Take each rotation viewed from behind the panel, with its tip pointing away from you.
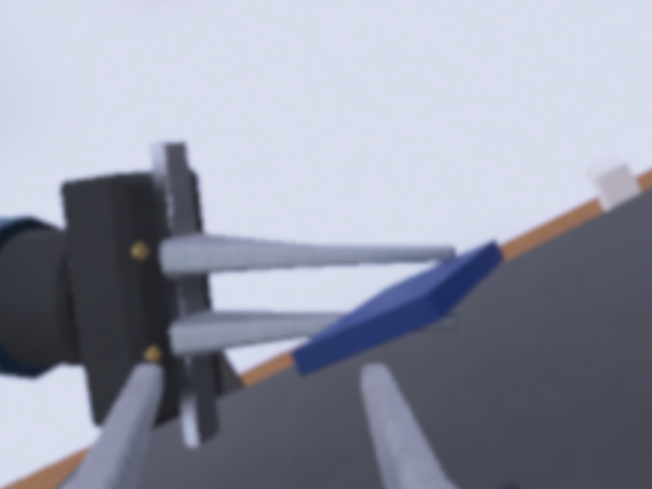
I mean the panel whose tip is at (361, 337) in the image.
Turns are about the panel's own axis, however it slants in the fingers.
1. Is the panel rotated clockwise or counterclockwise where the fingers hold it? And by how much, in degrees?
clockwise, 21°
